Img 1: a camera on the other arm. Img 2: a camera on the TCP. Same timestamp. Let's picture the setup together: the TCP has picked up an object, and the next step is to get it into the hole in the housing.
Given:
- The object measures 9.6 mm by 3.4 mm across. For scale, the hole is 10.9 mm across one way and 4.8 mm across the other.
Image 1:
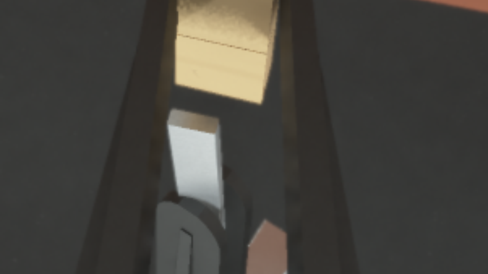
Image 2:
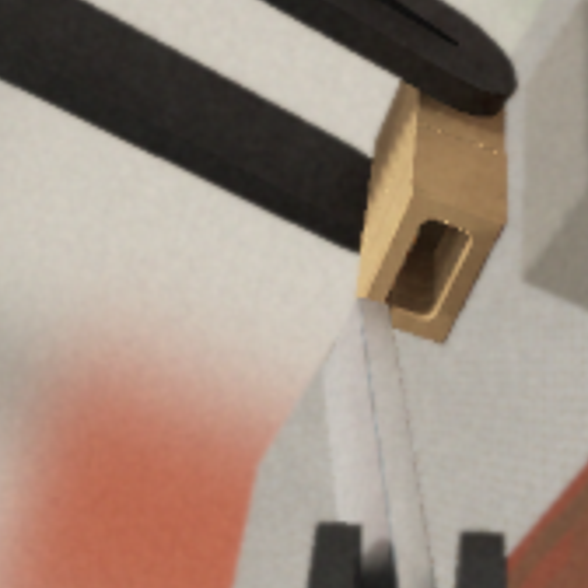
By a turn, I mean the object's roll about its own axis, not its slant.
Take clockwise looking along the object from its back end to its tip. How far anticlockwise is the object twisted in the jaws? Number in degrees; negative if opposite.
-20
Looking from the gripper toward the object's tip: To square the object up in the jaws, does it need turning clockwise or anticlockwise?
Anticlockwise
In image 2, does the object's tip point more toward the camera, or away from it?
Away
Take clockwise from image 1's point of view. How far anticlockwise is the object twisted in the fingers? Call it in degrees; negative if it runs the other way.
20
